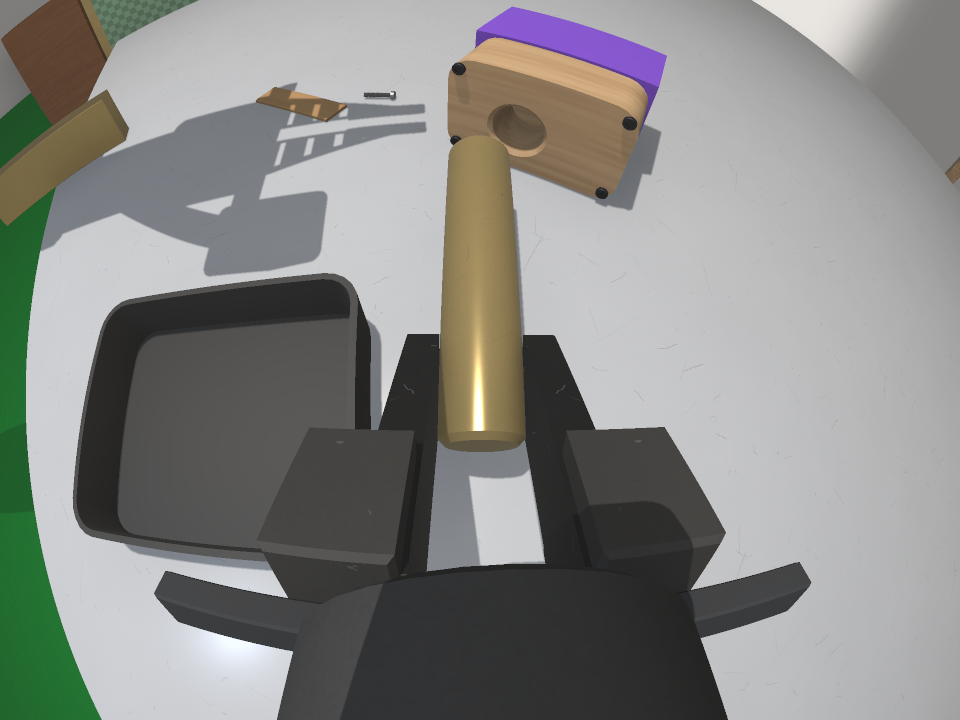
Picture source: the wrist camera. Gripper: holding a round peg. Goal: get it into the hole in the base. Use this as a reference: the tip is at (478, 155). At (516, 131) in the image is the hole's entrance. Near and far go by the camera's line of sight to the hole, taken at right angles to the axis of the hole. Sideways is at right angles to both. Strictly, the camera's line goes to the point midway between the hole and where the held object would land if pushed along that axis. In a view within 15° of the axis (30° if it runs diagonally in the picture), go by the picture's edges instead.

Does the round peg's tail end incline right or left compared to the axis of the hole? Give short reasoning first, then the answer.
Tip at (478, 155)
50 mm back along its center line: (480, 251)
If it were straight, that would be at (419, 237)
The difference has a component of 57.7 px right
At about 2.92 px/mm, that's 57.7 / 2.92 = 19.8 mm
Its tail end leans asin(19.8 / 50) = 23° that way, so its tip points left
So: right
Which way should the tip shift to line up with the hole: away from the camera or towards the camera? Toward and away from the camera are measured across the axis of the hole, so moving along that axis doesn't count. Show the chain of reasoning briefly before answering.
Tip at (478, 155), hole at (516, 131)
Gap along the axis ≈ 32.7 mm
Pushed straight in, it lands at (507, 118)
Its miss has a component of 5.9 px towards the camera
Scale that way ≈ 1.65 px/mm
Offset = 5.9 / 1.65 = 3.6 mm
So: away
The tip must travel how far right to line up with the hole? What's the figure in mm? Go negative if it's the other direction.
6.9
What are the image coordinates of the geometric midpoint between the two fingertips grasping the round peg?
(480, 367)
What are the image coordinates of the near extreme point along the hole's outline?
(530, 114)
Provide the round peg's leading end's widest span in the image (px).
51
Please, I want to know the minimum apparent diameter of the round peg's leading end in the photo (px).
37
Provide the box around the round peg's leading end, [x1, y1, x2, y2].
[453, 136, 504, 173]
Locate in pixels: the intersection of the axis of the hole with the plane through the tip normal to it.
(488, 169)
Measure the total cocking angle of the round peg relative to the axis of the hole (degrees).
25
